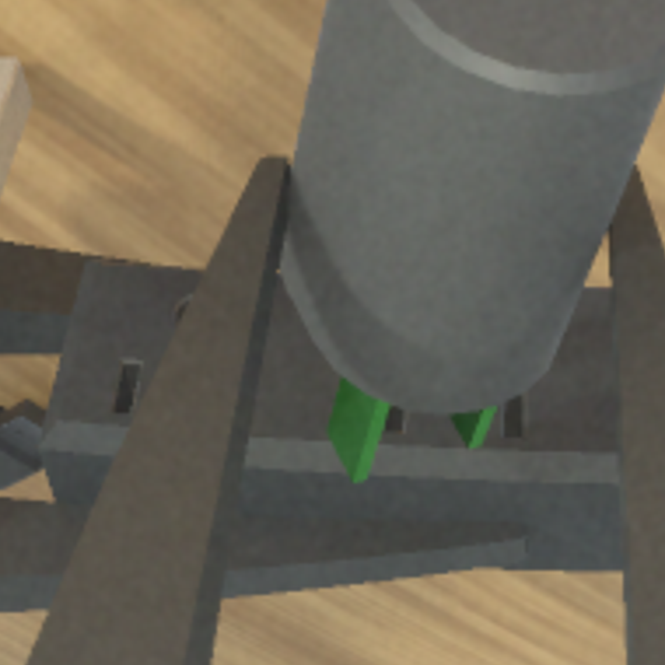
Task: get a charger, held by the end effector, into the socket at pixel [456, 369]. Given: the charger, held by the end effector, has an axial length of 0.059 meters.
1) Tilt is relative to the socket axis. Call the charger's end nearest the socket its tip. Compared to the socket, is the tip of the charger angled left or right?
Left.

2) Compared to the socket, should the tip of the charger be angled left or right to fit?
Right.
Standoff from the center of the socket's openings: 9.0 mm
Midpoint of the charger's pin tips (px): (381, 401)

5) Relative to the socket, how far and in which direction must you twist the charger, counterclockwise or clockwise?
Twist it 29° clockwise.

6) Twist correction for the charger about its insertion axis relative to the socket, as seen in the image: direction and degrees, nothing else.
clockwise 29°
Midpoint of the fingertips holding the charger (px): (448, 177)
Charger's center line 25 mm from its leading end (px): (430, 241)
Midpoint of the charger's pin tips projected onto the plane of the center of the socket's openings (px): (384, 450)

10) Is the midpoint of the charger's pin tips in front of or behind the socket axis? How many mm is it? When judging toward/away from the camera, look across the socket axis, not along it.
10.8 mm in front

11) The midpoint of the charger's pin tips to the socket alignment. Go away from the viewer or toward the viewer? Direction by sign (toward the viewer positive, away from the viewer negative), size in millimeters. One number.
-10.8
